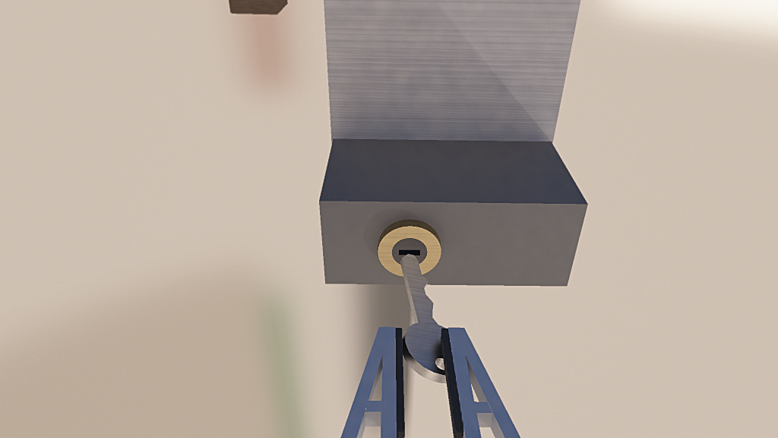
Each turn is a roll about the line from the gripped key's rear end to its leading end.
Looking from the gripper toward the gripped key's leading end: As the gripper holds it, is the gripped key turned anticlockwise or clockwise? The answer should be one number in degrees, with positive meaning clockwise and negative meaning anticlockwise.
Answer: 20
